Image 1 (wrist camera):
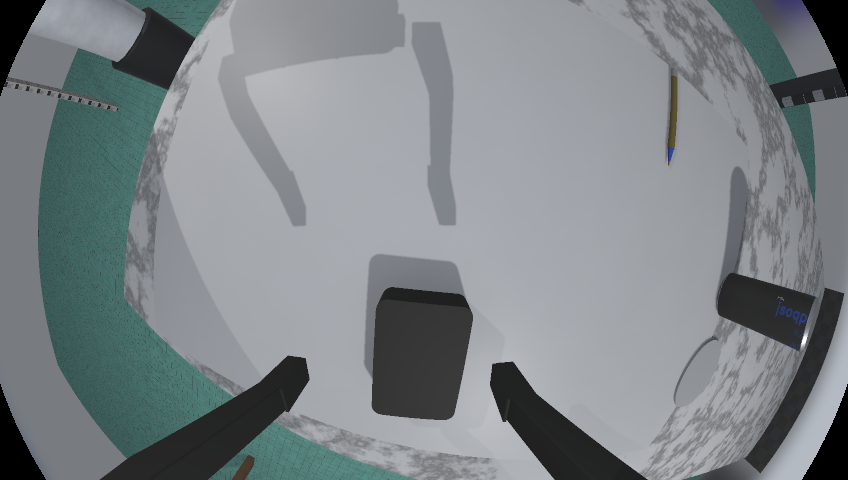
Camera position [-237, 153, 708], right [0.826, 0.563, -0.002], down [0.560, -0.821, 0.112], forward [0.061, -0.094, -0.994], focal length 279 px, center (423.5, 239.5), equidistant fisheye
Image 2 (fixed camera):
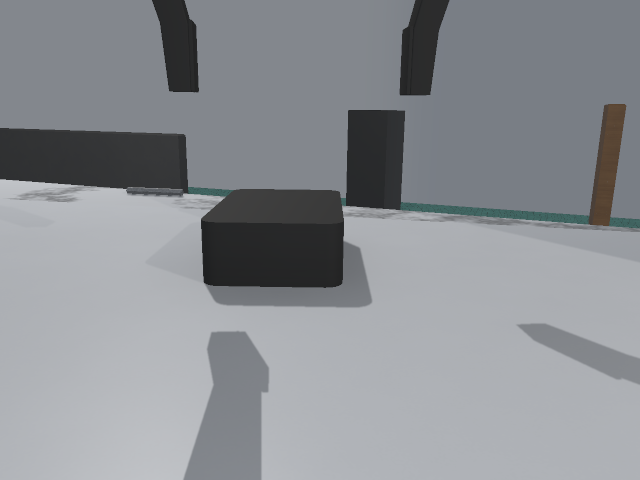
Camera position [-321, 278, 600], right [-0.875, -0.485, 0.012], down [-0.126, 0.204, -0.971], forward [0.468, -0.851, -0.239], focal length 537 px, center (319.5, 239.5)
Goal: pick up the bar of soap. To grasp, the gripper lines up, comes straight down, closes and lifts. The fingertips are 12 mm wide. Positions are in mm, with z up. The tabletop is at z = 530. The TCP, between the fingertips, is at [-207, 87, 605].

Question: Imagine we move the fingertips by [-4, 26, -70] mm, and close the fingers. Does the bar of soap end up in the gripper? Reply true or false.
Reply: false

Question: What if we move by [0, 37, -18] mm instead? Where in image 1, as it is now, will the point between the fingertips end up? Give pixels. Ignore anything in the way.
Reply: [444, 297]

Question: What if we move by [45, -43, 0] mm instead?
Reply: [426, 461]

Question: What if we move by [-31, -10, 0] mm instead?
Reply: [325, 353]

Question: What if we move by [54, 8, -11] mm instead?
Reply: [496, 398]
